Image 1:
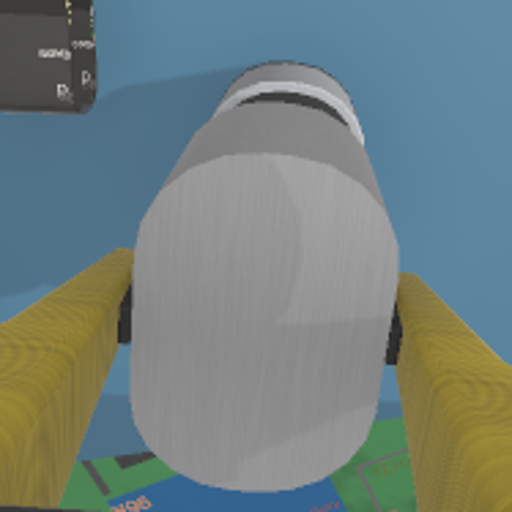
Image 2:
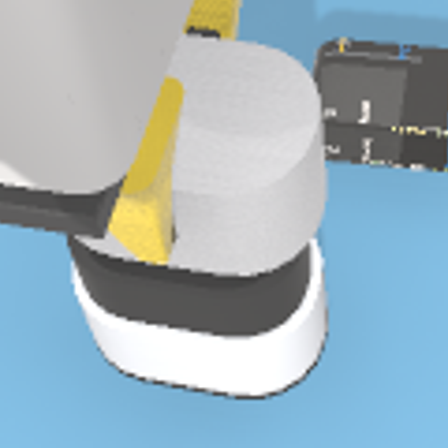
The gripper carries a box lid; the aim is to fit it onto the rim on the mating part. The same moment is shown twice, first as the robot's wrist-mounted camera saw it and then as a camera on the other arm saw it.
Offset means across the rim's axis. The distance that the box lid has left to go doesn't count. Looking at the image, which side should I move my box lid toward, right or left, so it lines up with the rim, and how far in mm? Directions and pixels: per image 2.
Left, 3.2 mm
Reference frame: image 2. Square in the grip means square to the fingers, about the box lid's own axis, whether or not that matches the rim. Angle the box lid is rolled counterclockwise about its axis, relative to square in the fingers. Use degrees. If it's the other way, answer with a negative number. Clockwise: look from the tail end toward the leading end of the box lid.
0
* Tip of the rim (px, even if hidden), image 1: [277, 232]
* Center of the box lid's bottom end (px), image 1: [270, 244]
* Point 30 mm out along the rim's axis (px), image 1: [271, 312]
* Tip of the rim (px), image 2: [184, 223]
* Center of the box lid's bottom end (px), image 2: [192, 192]
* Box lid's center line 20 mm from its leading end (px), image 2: [179, 137]
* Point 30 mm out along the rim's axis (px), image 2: [165, 144]
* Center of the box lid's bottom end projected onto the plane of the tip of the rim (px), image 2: [198, 220]
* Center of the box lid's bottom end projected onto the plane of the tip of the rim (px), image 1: [273, 219]
